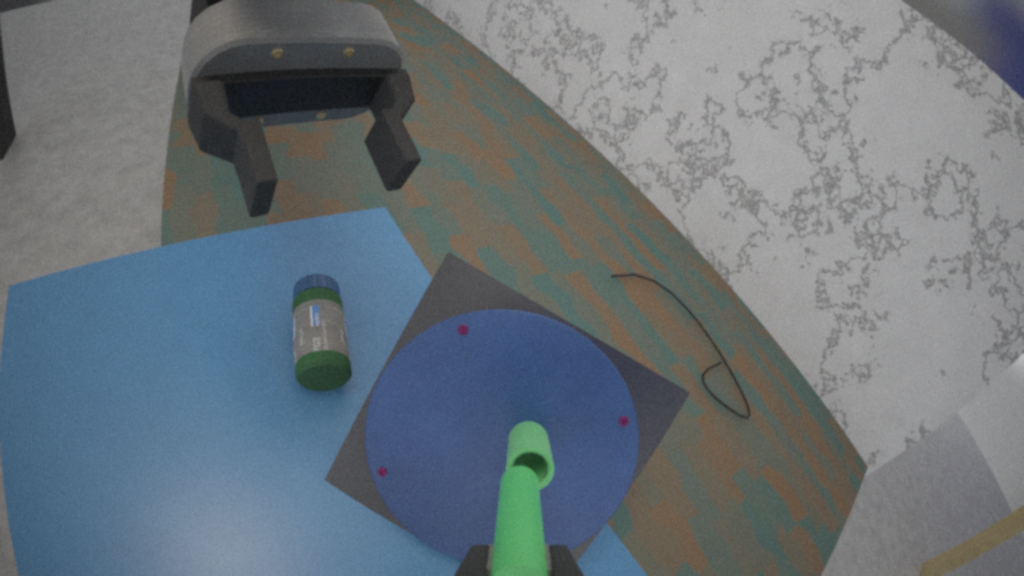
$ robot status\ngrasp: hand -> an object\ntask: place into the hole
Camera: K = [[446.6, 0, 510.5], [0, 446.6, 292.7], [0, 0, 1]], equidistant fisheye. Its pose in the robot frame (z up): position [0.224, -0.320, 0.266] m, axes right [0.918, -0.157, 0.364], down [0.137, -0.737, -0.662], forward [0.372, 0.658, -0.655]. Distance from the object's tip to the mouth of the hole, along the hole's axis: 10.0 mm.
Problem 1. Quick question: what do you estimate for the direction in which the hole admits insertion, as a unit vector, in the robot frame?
[0.39, 0.64, -0.66]
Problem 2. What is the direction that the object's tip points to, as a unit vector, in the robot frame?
[0.39, 0.64, -0.66]
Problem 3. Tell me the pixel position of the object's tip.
[519, 482]
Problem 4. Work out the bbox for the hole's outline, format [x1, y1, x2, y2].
[512, 453, 548, 486]
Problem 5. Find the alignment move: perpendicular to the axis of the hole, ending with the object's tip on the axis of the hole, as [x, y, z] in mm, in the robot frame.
[3.9, 0.7, 3.0]
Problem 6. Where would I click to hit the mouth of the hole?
[530, 470]
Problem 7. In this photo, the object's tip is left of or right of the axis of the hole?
Left
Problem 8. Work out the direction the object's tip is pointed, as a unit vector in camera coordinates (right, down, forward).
[0.02, 0.02, 1.00]
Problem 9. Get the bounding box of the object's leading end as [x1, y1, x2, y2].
[500, 466, 538, 499]
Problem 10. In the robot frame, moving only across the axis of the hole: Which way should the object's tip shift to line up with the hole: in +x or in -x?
+x
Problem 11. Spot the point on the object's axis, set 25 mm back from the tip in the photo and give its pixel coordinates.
[519, 509]
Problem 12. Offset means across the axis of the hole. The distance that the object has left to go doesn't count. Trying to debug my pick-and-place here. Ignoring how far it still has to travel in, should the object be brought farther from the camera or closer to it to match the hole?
Closer
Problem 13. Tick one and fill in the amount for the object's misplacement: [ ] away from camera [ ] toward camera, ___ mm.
Away from camera, 1.8 mm
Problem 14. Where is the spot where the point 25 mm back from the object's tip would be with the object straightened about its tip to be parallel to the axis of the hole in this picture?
[519, 509]
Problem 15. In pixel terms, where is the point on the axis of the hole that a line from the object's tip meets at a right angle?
[530, 478]
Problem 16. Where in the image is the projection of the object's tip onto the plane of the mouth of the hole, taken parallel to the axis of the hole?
[519, 474]
